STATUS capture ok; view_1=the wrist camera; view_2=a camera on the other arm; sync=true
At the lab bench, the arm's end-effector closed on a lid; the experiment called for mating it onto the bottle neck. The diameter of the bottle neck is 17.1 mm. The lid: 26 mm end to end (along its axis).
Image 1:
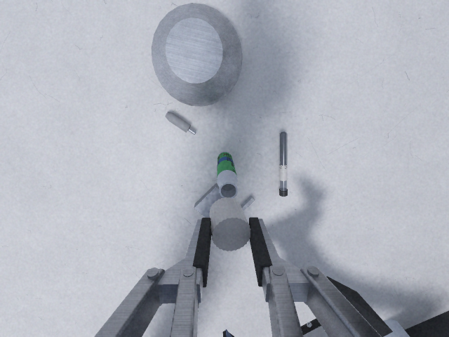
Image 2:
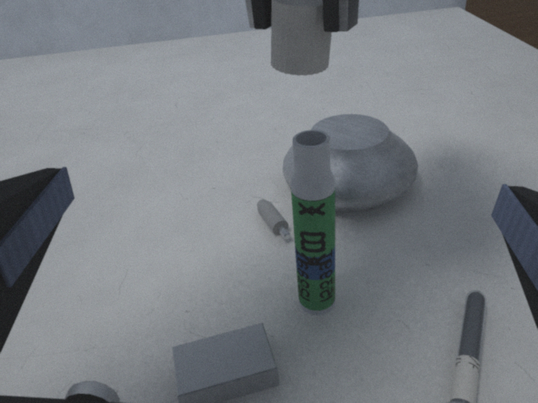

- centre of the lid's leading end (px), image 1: (225, 212)
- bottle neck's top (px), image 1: (228, 190)
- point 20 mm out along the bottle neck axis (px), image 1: (229, 201)
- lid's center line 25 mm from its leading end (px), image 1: (231, 233)
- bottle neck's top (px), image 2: (311, 138)
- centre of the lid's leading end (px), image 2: (299, 63)
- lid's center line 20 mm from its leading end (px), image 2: (302, 14)
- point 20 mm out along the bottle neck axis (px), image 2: (309, 97)
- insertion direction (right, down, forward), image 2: [0.09, 0.81, 0.57]
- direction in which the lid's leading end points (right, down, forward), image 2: [0.00, 0.79, 0.61]
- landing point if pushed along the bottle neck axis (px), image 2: (303, 137)
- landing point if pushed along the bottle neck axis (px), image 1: (224, 191)

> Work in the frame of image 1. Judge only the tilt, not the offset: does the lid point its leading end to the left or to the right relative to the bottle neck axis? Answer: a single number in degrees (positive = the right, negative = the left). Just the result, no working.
-6

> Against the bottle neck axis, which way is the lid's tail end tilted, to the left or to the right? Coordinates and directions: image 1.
right
